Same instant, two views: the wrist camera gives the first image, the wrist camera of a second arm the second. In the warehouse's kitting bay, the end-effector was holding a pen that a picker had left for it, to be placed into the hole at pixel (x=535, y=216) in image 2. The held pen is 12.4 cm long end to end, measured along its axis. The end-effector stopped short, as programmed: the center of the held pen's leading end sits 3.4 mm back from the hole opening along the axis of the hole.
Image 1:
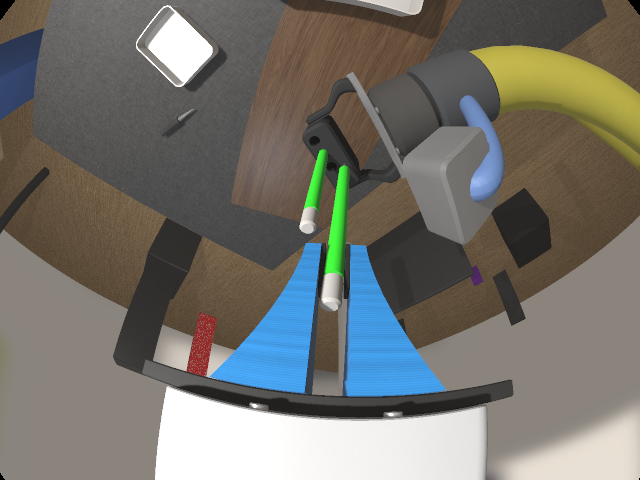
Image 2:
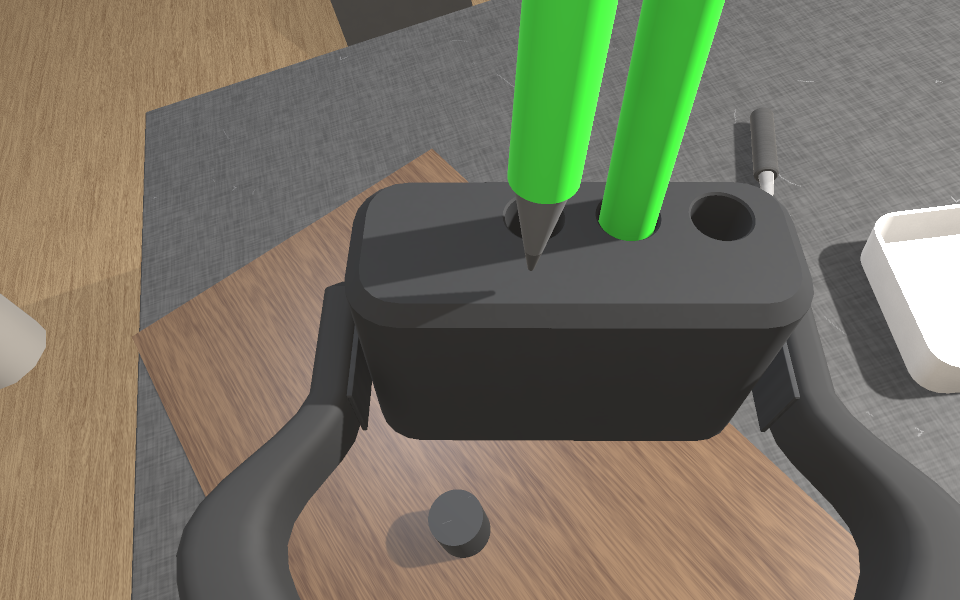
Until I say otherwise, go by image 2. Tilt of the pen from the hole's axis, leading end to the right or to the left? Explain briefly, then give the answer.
Leading end at [530, 268]
30 mm back along its center line: [565, 29]
If it were straight, that would be at [550, 33]
The difference has a component of 14.5 px to the right
At about 13.0 px/mm, that's 14.5 / 13.0 = 1.1 mm
Its tail end leans asin(1.1 / 30) = 2° that way, so its leading end points to the left
Answer: Left
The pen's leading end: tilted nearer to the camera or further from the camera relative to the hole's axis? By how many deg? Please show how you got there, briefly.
If it were straight, the pen would be seen about 37° from end-on
It's seen about 39° from end-on
Its tail end leans 39 - 37 = 2° further from the camera, so its leading end points nearer to the camera
Answer: Nearer, 2°
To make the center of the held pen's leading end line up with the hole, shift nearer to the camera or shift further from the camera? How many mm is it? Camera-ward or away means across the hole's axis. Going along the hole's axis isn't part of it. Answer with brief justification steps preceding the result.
Image 2: leading end at [530, 268], hole at [535, 216]
Image 1: leading end at [345, 163], hole at [331, 167]
Let g be the gap along the axis, d the offset away from image 2's camera, and s the offset to the right in image 2
s ≈ 0.0 mm
In image 2 it looks -5.9 mm out along the axis: 0.66 g + 0.75 d = -5.9
In image 1 it looks 9.4 mm across the axis (right is positive): -0.86 d - 0.51 s = 9.4
Solving: g = 3.5 mm, d = -10.9 mm
Answer: Further, 10.9 mm
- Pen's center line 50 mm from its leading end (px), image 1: [342, 194]
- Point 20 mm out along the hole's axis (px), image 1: [330, 178]
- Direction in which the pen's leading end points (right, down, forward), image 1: [0.11, -0.64, 0.76]
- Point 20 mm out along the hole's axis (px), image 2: [546, 85]
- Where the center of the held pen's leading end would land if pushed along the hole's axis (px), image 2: [529, 285]
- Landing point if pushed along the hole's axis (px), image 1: [345, 161]
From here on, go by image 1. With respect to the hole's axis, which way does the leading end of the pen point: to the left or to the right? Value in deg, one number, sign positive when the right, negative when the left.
2
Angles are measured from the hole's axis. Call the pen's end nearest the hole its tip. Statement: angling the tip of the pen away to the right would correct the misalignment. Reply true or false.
false
